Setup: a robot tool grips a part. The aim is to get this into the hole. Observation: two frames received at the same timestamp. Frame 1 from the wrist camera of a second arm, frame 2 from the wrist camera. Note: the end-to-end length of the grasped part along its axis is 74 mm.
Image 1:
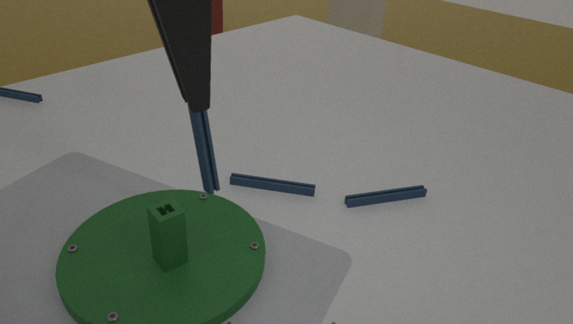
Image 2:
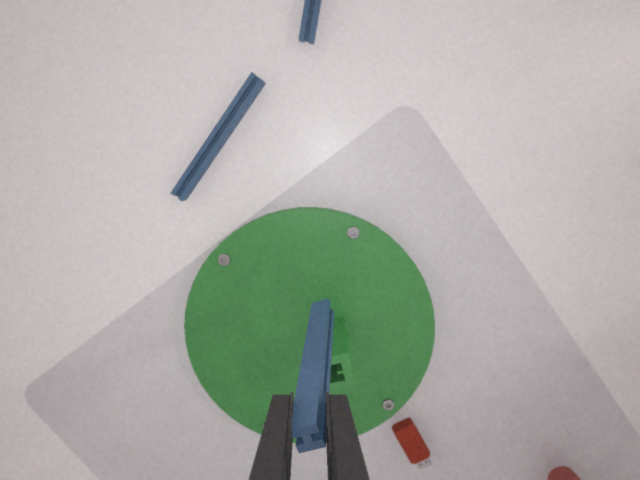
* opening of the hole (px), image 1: (165, 209)
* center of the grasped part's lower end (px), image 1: (212, 190)
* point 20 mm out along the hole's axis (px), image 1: (162, 182)
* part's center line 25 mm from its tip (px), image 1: (206, 157)
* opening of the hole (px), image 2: (333, 373)
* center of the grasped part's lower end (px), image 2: (323, 308)
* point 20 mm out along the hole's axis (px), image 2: (334, 399)
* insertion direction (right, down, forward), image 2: [0.02, -0.20, 0.98]
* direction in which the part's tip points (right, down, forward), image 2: [0.07, -0.29, 0.95]
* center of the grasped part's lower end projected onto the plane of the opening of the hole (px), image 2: (323, 306)
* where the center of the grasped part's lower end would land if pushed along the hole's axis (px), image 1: (212, 193)
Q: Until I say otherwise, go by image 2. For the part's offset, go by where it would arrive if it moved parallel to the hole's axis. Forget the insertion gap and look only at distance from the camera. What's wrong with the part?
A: Too close to the camera.
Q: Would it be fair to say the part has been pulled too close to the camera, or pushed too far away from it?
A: pulled
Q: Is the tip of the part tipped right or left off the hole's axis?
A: right
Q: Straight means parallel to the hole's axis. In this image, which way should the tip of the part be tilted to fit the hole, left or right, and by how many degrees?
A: Left, 3.4 degrees
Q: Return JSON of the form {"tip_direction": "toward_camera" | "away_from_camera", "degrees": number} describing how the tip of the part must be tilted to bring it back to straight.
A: {"tip_direction": "away_from_camera", "degrees": 5.7}
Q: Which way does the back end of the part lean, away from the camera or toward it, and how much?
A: Away from the camera, 5.7 degrees.
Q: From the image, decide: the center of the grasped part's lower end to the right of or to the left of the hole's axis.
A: left
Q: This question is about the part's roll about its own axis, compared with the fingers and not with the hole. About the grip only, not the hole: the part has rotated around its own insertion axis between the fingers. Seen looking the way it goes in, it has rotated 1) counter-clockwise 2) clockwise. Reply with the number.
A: 1
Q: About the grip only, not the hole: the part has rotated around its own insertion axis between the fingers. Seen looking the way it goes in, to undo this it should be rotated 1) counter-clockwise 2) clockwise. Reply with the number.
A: 2
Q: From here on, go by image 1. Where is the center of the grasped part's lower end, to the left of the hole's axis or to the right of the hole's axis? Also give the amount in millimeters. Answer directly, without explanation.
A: 29.5 mm right
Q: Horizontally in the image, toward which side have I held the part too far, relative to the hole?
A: The right.
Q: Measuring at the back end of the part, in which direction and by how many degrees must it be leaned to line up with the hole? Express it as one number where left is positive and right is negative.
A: -6.4°
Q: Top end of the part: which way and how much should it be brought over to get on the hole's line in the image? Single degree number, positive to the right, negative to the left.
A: 6.4°
